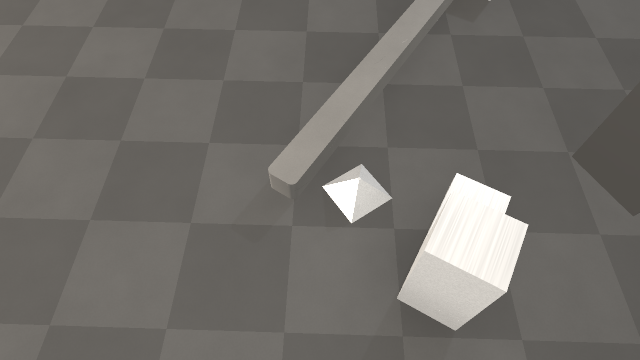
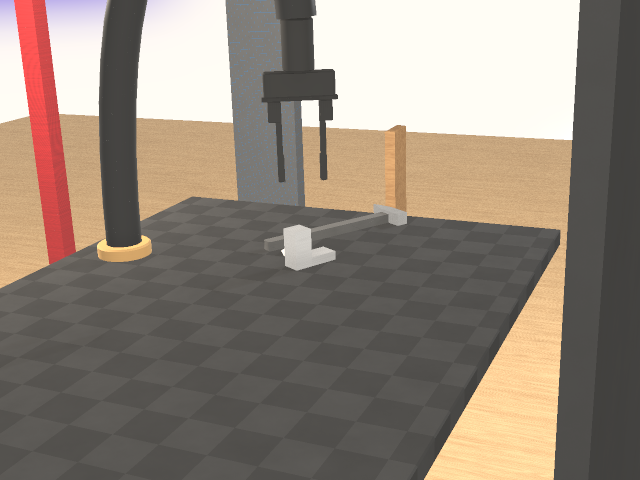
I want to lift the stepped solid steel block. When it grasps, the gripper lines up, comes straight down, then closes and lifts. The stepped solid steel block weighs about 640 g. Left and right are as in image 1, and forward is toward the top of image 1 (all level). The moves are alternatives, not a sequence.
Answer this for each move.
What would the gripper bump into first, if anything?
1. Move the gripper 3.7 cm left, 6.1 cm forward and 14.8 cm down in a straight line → The stepped solid steel block
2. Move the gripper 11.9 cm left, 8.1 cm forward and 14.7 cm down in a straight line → The hammer
